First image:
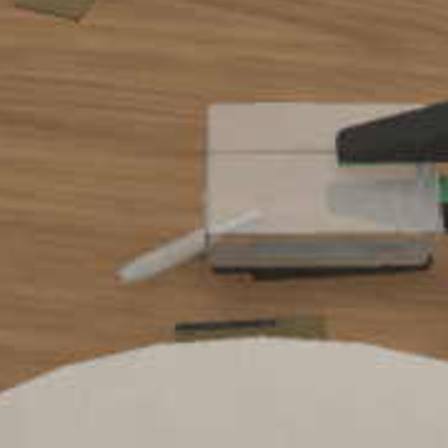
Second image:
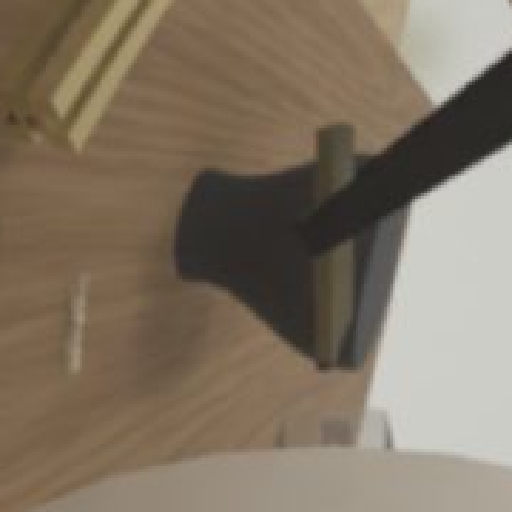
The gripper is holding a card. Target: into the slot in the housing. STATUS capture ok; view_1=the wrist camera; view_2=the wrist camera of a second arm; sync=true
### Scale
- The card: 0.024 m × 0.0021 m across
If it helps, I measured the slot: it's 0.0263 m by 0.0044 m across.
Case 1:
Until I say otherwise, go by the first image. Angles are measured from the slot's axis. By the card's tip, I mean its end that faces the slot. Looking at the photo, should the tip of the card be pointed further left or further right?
It should be pointed further right.

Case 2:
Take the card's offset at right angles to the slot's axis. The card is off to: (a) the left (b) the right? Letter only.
a

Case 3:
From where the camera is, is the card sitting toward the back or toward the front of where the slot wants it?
front
